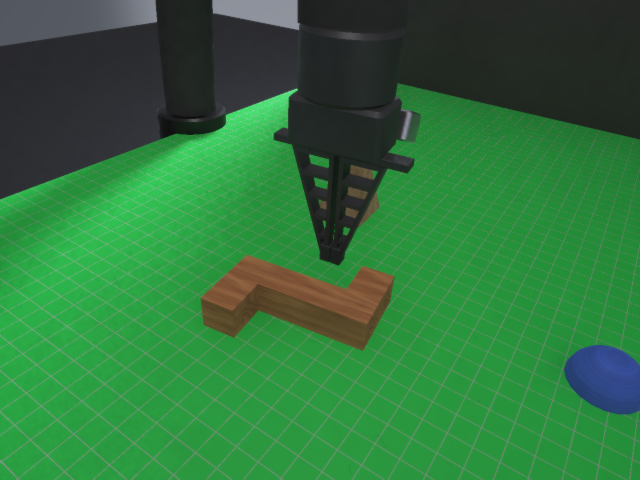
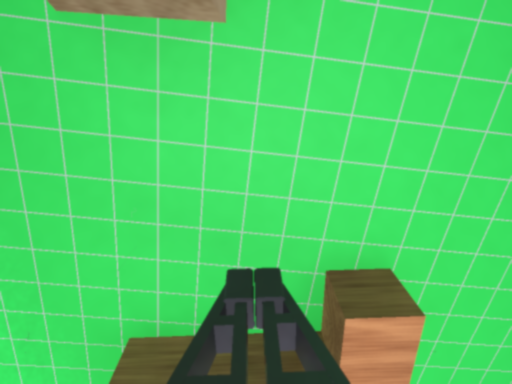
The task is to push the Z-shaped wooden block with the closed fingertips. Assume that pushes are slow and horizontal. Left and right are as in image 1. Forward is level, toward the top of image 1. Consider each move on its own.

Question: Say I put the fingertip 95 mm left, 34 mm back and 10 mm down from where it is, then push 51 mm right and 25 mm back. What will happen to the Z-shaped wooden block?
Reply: It slides, and turns counterclockwise by about 15° (seen from above).

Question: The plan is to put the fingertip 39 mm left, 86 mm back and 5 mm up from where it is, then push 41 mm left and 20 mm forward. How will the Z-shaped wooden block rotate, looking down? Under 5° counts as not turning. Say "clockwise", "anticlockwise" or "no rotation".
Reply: clockwise

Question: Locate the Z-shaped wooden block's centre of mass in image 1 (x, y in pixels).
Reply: [301, 300]

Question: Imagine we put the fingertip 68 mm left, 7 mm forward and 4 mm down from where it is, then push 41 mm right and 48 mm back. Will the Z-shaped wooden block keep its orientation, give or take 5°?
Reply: No.

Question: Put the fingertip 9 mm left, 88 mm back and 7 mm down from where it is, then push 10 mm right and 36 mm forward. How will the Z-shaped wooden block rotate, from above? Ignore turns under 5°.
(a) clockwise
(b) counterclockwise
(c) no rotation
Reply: b

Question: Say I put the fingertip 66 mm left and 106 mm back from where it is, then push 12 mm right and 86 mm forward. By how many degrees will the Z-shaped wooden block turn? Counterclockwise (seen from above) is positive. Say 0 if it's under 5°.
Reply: -41

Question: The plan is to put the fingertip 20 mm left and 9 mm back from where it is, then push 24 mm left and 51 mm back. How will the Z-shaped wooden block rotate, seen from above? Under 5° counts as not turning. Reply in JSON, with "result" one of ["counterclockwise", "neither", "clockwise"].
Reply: {"result": "counterclockwise"}

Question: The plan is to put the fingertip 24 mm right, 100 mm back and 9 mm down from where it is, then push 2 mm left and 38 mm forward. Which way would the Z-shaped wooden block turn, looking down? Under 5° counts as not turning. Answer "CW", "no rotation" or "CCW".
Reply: CCW

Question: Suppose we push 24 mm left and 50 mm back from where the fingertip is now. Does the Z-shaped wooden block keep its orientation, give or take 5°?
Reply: Yes.

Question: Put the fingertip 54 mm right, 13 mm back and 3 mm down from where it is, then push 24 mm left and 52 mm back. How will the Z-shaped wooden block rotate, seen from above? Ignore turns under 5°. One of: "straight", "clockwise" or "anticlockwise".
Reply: clockwise

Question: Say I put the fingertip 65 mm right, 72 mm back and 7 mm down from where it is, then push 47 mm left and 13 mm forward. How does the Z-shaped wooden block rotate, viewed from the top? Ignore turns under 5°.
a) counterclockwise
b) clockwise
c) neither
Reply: c

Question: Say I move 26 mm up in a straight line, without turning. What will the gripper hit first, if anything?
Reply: Nothing

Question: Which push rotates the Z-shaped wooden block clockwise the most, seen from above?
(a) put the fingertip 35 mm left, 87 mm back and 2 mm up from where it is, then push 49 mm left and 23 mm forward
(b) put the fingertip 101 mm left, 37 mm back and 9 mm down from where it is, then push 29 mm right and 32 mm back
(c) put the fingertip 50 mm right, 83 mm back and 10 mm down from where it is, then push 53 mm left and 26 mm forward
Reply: (a)
